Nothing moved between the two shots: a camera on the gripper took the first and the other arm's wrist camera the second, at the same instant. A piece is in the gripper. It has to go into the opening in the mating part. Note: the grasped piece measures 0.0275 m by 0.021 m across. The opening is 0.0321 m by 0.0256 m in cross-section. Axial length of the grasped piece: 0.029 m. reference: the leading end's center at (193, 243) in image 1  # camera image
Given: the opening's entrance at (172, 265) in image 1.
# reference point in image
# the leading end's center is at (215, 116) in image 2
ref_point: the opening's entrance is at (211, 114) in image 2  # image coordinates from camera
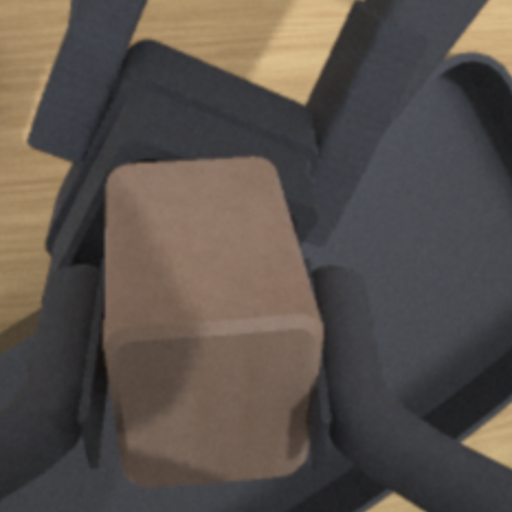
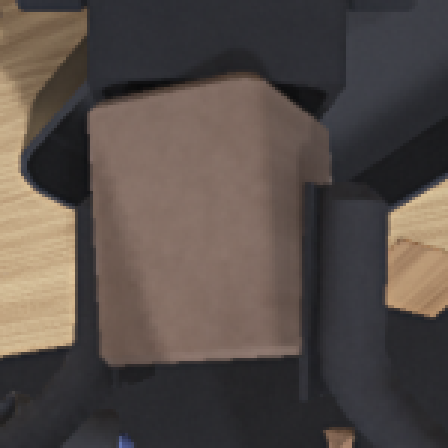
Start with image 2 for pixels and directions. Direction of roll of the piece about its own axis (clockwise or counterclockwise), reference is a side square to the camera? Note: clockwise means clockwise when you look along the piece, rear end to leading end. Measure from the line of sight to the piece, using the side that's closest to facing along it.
counterclockwise
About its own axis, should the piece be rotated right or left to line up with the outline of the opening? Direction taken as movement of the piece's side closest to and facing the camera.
right
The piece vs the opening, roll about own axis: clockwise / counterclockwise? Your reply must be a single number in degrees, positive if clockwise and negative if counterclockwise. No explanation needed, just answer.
-26
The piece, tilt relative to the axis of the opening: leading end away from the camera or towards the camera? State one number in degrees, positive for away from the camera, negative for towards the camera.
4
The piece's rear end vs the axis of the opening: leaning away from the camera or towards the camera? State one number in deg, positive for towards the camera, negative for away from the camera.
4
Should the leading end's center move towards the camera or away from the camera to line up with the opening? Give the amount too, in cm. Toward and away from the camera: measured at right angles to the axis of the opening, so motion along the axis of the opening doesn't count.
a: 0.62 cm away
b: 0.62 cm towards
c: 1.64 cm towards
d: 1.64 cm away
a
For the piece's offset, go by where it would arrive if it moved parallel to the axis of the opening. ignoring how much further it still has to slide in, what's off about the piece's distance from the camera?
it's too close
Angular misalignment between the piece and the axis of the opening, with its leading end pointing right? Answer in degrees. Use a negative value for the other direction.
-4
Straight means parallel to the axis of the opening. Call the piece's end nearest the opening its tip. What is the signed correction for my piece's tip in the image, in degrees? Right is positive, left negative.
4°
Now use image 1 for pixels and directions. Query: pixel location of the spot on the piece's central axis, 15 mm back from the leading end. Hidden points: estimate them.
(203, 324)
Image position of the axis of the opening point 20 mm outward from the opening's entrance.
(166, 379)
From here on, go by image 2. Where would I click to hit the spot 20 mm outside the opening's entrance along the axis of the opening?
(208, 273)
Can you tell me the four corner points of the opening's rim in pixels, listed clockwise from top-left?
(96, 79), (335, 84), (294, 140), (118, 136)
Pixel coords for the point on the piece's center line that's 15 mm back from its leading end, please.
(222, 241)
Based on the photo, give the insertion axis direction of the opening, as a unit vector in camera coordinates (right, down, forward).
[0.02, -1.00, -0.05]
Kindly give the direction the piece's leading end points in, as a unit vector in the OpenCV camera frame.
[-0.06, -1.00, 0.03]
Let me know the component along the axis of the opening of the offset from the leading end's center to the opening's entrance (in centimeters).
0.15
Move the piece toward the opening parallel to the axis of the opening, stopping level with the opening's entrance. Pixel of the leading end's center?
(215, 103)
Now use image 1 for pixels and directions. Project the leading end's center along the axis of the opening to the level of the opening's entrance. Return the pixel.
(193, 235)
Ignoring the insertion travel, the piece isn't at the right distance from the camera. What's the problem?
It's too close to the camera.
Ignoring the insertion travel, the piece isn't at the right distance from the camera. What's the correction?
Move it farther from the camera.
